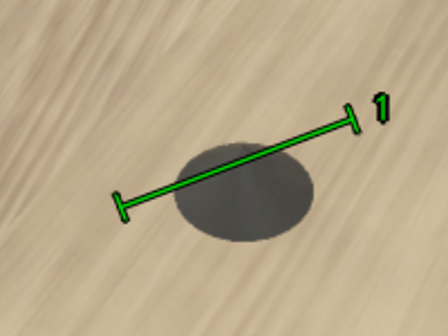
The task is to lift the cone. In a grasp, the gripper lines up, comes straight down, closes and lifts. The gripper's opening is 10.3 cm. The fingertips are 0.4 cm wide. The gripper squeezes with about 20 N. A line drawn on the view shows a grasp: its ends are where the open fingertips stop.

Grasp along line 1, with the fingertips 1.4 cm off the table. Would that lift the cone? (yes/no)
no
